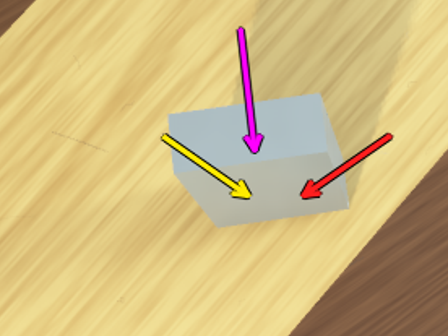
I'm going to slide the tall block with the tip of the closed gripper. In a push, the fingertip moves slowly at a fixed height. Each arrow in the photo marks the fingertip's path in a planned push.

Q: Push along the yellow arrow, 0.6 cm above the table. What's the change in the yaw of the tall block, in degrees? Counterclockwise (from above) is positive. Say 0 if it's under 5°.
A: 25
